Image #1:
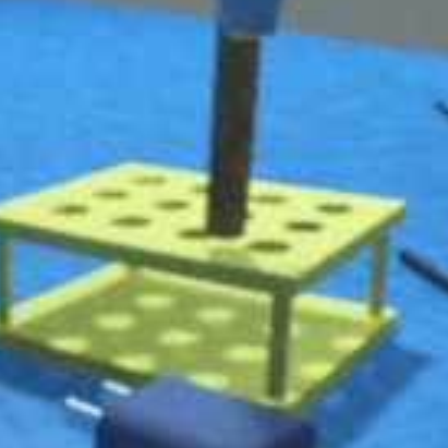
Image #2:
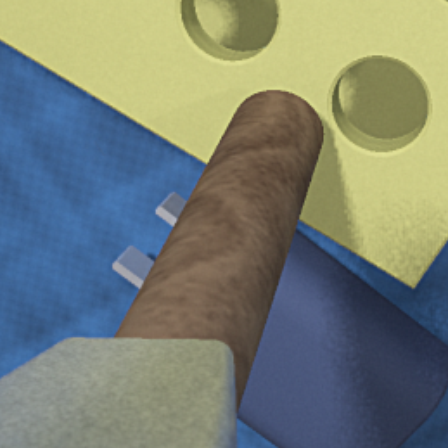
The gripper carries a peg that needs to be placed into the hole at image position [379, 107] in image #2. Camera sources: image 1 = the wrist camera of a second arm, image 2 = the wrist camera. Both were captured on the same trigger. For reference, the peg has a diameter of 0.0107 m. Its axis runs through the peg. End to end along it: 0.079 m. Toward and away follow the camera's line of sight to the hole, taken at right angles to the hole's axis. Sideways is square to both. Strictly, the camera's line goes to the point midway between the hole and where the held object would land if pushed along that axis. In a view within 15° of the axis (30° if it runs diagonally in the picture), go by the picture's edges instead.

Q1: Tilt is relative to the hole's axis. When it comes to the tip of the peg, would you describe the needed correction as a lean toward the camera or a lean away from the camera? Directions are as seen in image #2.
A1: Away
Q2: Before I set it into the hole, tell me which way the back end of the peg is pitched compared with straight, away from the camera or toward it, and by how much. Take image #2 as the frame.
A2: Away from the camera by 6°
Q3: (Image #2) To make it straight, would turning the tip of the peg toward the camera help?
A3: No
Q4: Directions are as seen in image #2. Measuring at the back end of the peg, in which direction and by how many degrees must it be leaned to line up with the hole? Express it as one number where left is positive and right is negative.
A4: +6°
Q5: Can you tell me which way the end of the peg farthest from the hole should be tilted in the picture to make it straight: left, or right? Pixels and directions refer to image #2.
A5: Left
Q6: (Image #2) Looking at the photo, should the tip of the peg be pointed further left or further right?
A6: It should be pointed further right.
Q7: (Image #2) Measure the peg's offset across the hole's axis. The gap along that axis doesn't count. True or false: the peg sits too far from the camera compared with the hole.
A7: True
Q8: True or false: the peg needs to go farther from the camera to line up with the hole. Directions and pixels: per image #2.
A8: False
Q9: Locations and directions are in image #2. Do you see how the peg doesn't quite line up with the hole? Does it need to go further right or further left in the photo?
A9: It needs to go further right.
